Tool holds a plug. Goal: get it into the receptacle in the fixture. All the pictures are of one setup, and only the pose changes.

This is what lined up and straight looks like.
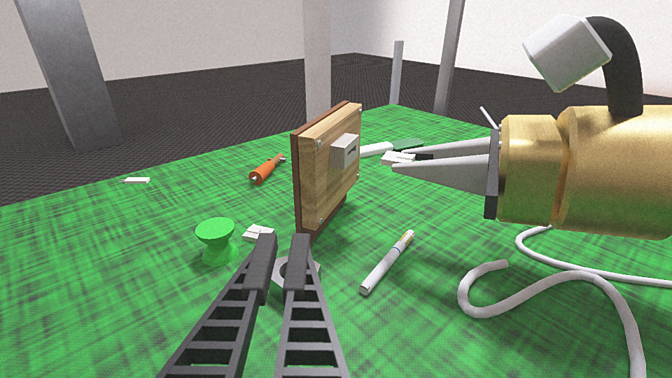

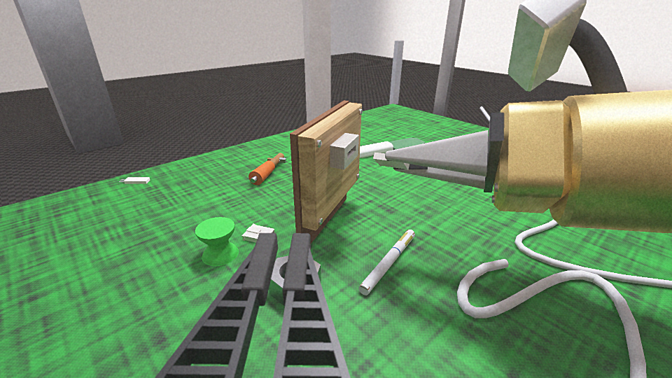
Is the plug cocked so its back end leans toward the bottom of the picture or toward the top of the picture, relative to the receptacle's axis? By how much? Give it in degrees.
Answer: up, 3°

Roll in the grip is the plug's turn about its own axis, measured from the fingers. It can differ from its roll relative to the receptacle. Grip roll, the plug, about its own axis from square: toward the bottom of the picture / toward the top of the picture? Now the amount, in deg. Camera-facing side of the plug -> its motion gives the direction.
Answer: 0°

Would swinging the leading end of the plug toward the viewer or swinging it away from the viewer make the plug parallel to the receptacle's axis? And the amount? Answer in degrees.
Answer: toward, 4°

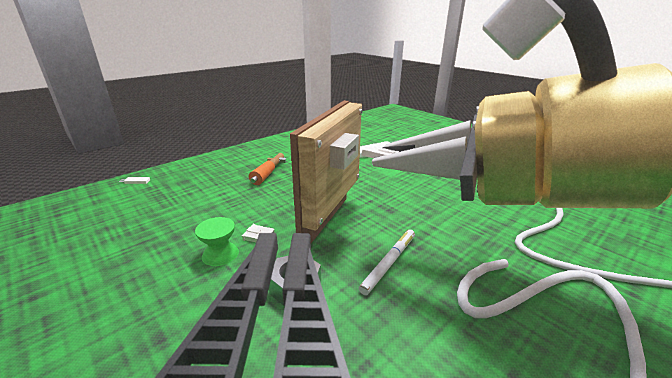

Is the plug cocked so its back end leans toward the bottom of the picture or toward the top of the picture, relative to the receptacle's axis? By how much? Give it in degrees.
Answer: down, 4°

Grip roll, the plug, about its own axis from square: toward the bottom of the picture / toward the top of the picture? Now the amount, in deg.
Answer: up, 12°

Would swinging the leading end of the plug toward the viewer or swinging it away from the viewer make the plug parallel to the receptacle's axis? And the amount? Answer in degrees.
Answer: toward, 8°

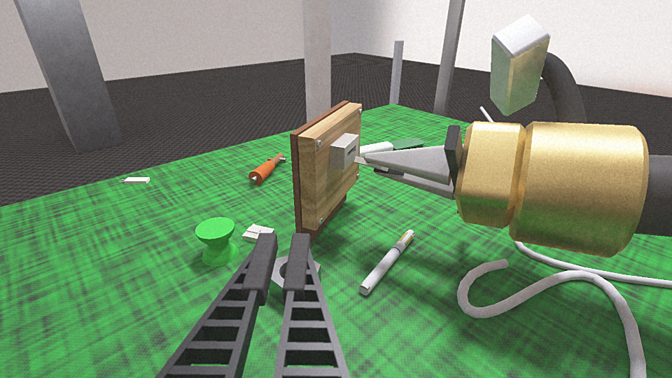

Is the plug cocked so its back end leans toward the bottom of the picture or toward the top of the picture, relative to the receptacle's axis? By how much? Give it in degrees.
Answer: down, 3°

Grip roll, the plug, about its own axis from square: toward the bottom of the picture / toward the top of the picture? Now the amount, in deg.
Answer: down, 13°

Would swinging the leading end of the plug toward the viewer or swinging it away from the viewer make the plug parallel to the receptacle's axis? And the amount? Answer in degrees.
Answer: toward, 8°

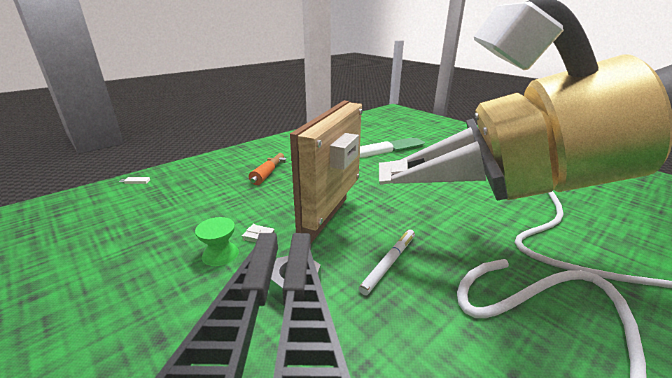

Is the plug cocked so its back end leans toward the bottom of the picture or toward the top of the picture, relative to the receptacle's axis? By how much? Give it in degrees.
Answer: up, 17°

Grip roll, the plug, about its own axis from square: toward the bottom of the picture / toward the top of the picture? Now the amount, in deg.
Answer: down, 31°

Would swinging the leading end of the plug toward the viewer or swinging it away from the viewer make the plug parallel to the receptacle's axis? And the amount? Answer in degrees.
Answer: away, 4°

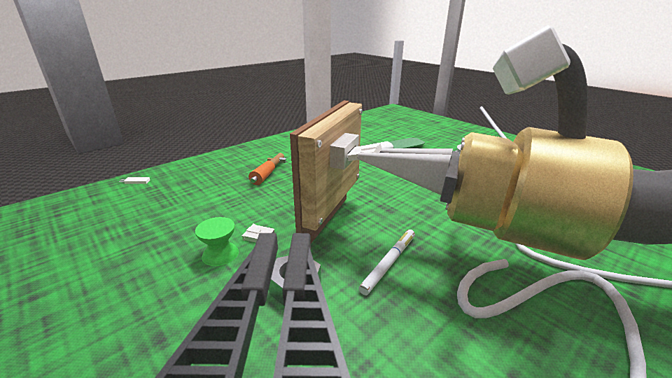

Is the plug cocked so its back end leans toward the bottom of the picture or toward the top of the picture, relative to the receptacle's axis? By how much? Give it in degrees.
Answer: up, 16°

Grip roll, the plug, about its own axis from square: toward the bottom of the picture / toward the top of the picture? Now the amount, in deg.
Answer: down, 14°

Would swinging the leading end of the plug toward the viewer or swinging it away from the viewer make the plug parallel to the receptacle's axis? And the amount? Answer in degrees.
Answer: toward, 7°

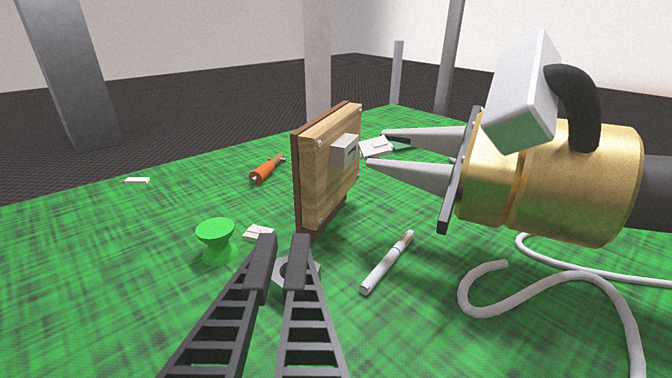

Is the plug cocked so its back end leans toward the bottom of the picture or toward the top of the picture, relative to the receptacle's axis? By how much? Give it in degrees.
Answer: up, 24°

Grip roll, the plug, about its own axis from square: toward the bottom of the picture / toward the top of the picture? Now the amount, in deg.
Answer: 0°

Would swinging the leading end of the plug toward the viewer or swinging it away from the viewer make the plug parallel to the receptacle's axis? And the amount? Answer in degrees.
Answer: away, 26°

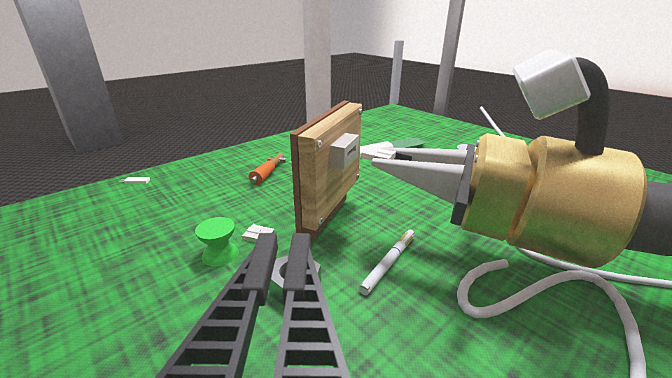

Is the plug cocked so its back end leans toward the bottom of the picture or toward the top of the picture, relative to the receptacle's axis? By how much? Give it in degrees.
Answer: down, 3°

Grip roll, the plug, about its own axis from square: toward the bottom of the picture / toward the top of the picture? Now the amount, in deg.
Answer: 0°

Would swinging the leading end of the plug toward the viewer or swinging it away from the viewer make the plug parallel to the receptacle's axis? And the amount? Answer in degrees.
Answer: toward, 1°
